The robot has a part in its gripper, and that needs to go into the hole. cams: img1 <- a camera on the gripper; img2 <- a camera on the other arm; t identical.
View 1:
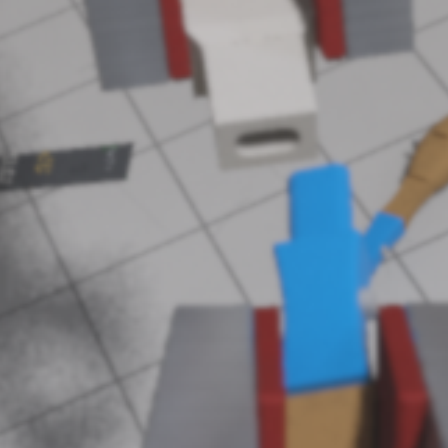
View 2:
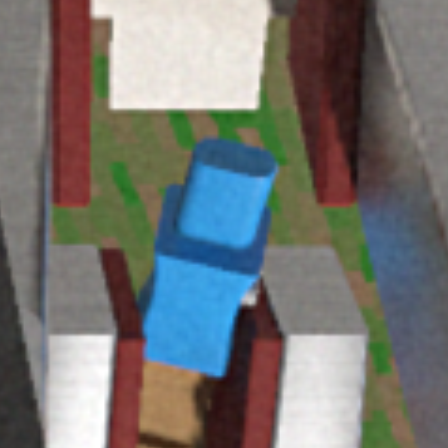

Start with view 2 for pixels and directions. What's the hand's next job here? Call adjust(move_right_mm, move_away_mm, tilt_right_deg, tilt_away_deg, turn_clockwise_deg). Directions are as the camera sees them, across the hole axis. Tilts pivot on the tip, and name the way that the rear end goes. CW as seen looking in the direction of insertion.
adjust(-4.2, 1.8, 6, 0, 12)
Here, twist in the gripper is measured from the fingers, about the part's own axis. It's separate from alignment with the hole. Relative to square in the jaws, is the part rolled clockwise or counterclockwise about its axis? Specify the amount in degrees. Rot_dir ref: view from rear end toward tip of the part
counterclockwise, 15 degrees
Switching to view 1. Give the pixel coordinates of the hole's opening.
(267,141)
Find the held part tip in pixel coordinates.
(318,175)
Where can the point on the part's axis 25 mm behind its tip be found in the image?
(329,393)
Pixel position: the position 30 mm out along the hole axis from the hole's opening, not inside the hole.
(310,386)
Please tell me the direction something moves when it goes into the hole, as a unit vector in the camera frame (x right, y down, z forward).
[-0.10, -0.78, 0.61]
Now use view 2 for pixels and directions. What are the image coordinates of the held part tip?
(235,157)
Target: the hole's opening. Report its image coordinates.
(182,68)
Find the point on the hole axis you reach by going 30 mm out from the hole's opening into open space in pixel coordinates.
(167,289)
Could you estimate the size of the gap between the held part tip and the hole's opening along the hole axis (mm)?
8 mm
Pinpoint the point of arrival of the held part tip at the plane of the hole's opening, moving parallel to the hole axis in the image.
(241,95)
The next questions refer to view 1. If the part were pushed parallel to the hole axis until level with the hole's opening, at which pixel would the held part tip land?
(307,119)
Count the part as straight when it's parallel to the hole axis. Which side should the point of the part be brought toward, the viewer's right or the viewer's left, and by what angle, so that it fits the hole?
The viewer's left, 6°
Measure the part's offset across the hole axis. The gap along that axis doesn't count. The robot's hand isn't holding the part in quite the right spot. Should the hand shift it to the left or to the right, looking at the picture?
It should shift it to the left.
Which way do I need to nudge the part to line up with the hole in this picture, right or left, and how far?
Left, 4 mm
